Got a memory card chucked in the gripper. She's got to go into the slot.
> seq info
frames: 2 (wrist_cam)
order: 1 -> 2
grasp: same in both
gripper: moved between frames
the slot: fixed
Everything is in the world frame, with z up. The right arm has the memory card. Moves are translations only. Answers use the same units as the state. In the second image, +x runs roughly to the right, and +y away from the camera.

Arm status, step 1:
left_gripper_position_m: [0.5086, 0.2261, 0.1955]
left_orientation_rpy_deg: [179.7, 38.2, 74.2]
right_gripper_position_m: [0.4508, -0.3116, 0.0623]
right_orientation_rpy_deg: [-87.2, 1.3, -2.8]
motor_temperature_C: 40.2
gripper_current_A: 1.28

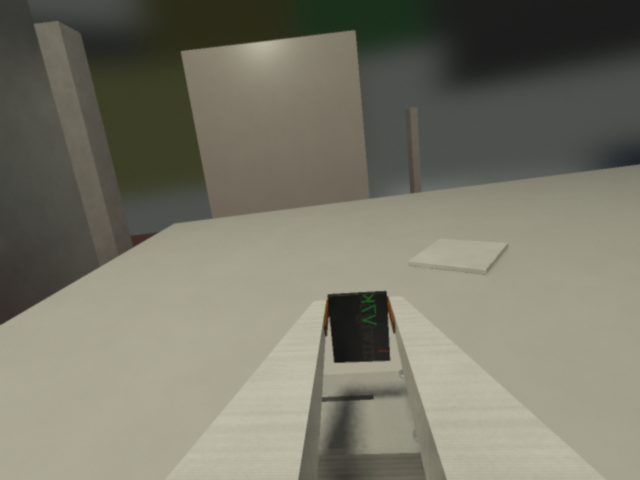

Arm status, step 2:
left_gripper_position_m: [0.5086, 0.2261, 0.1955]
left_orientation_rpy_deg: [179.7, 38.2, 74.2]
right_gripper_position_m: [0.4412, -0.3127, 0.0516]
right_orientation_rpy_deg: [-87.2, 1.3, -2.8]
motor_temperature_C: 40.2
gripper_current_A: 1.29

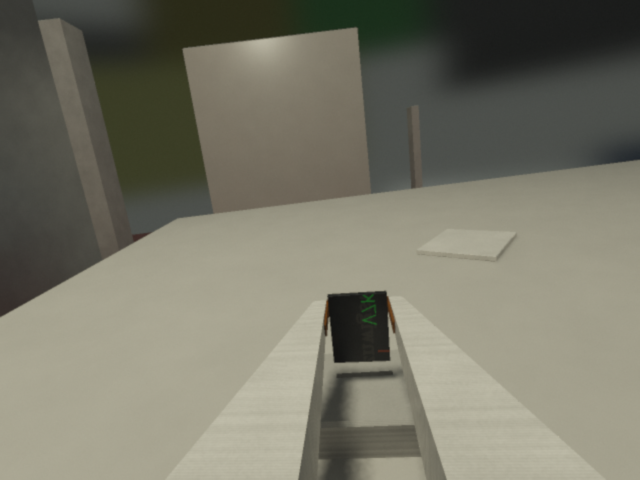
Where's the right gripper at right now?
[0.4412, -0.3127, 0.0516]
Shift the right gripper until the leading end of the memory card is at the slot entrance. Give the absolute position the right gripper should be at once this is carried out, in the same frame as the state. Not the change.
[0.4419, -0.3084, 0.0419]
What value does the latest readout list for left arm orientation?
[179.7, 38.2, 74.2]
